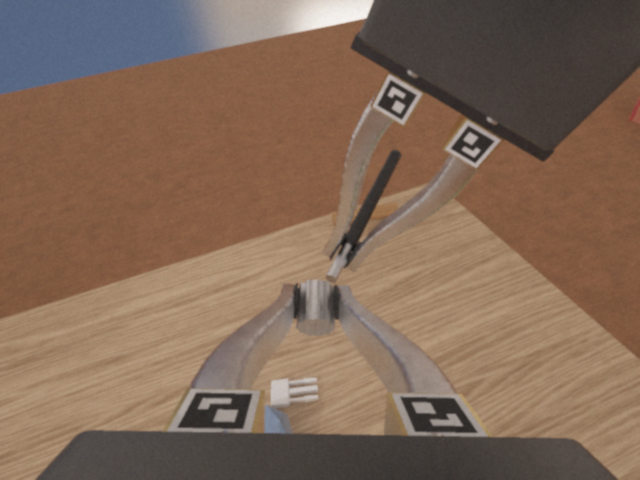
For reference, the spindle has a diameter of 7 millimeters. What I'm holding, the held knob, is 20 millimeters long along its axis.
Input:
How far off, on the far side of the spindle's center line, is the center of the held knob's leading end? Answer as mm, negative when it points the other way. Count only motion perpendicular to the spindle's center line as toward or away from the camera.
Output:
-23.0
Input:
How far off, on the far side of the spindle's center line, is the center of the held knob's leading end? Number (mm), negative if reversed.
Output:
-23.0
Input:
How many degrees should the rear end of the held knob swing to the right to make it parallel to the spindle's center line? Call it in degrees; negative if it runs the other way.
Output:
-23.5
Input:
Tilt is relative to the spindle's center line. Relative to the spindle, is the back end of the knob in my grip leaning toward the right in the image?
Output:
Yes
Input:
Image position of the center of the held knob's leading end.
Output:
(316, 289)
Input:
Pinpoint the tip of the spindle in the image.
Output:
(330, 279)
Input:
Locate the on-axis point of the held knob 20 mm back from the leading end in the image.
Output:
(315, 327)
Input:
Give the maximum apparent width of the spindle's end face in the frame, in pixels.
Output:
12 px
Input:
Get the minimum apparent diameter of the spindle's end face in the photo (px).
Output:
7 px
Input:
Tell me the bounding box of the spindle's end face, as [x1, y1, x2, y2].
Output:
[325, 274, 336, 283]
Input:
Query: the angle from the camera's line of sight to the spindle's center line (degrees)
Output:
55.8°
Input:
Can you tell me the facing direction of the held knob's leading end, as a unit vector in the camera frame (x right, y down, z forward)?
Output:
[0.00, -0.79, 0.62]
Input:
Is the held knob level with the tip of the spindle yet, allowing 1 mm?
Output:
no
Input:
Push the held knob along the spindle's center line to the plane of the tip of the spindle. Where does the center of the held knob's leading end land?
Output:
(335, 253)
